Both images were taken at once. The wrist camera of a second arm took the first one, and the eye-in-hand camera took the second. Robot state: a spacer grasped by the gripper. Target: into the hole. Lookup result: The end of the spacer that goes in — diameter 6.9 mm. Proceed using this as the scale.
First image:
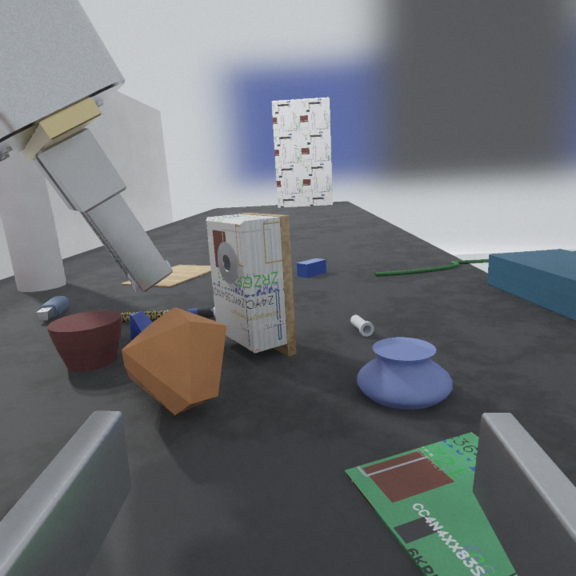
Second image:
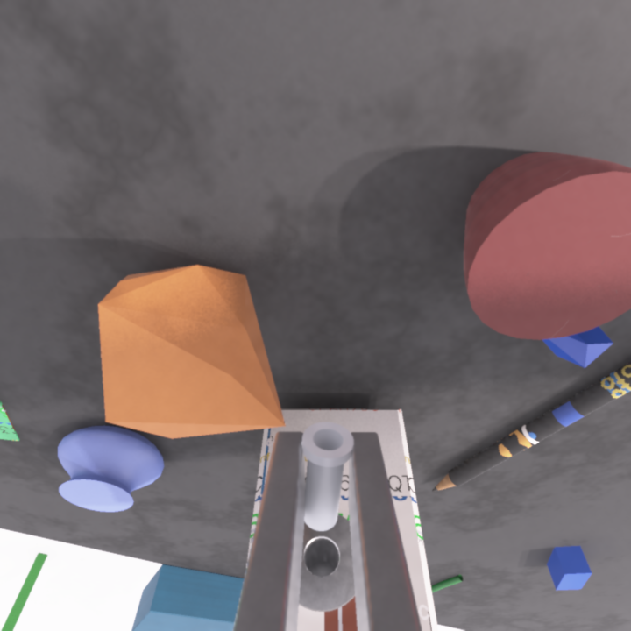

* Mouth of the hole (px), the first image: (226, 263)
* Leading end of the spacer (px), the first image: (169, 266)
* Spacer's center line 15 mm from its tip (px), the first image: (141, 278)
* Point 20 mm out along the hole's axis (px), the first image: (191, 268)
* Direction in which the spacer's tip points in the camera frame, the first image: [0.83, -0.42, 0.37]
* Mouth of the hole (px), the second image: (321, 556)
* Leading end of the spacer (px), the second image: (320, 515)
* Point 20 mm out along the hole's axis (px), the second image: (320, 524)
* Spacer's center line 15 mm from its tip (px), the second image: (325, 460)
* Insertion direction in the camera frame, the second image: [0.02, 0.75, 0.66]
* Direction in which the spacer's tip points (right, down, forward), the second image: [-0.06, 0.90, 0.44]
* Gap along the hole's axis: 32 mm
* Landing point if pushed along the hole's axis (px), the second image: (321, 568)
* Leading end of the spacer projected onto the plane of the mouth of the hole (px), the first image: (225, 257)
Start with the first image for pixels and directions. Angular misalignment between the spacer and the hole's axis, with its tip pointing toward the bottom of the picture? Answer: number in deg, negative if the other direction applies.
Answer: -14
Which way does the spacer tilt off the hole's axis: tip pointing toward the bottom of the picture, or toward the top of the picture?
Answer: Up
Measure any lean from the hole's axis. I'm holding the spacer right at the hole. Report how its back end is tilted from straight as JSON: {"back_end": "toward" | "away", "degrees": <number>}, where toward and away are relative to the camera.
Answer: {"back_end": "away", "degrees": 8}
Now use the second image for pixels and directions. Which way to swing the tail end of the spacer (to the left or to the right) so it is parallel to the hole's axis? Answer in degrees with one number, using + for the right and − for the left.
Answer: -5
